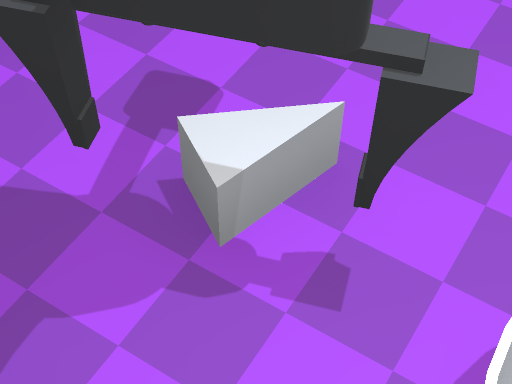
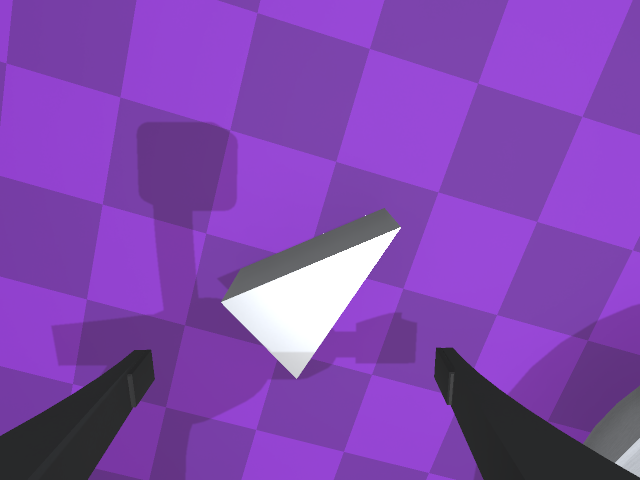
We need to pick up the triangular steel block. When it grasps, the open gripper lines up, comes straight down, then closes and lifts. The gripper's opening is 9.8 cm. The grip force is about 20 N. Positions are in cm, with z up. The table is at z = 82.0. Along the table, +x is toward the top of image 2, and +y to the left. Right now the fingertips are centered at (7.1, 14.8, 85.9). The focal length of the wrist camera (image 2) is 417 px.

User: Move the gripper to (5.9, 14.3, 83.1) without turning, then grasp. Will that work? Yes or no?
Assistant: No

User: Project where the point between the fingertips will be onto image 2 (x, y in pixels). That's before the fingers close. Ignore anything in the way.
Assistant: (312, 352)
